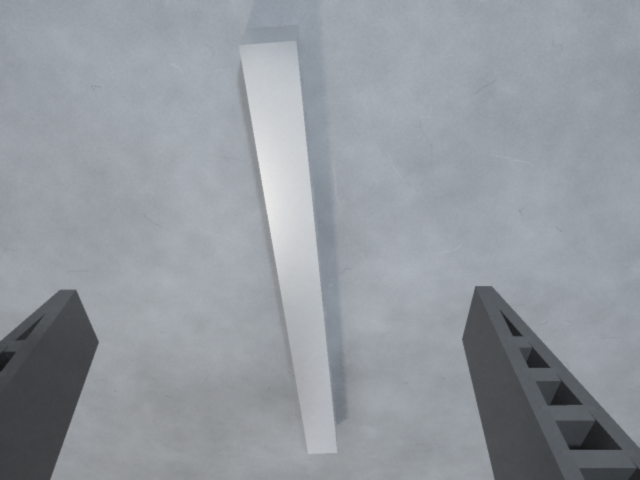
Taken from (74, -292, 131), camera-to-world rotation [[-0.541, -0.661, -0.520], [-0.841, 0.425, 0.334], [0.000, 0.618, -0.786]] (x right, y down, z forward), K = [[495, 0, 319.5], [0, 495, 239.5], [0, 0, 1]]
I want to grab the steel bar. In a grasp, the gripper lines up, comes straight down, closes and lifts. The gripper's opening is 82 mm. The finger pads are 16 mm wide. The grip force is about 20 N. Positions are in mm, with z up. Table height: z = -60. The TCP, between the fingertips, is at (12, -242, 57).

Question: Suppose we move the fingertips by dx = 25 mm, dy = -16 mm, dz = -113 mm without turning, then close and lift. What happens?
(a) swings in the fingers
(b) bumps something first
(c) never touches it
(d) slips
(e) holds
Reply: a

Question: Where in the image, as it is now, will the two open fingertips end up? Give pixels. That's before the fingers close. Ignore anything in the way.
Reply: (179, 26) and (408, 24)

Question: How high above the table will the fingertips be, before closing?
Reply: 5 mm

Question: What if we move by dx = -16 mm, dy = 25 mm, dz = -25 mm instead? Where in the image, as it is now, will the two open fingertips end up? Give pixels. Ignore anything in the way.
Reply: (103, 317) and (386, 314)

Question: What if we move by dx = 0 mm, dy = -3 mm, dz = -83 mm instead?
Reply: (181, 137) and (418, 134)

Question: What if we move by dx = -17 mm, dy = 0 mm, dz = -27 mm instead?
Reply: (171, 280) and (468, 277)

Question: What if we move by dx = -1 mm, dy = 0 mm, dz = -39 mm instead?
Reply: (143, 217) and (437, 214)

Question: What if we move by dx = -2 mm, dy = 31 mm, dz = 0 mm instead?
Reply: (5, 368) and (349, 366)

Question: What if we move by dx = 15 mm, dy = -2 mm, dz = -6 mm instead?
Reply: (49, 251) and (442, 248)
